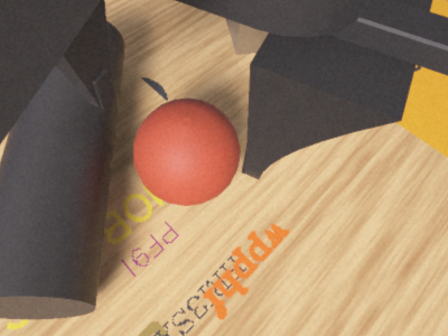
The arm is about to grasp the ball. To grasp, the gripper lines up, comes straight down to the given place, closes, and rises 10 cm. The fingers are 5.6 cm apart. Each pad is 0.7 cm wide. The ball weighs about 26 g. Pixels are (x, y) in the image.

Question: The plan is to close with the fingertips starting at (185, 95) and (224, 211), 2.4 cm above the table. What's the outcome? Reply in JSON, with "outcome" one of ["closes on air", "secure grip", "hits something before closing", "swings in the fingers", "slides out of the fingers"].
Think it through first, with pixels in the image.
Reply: Way in: clear.
The fingers overlap it by 1.9 cm from their tips.
Width at the pads: 4.1 cm
Once gripped, the pads press on it about 15° from head-on.
Weight: about 26 g
Center of mass: (187, 151), 0.6 cm horizontally from the middle of where it's gripped
The pads can hold that.
Answer: {"outcome": "secure grip"}
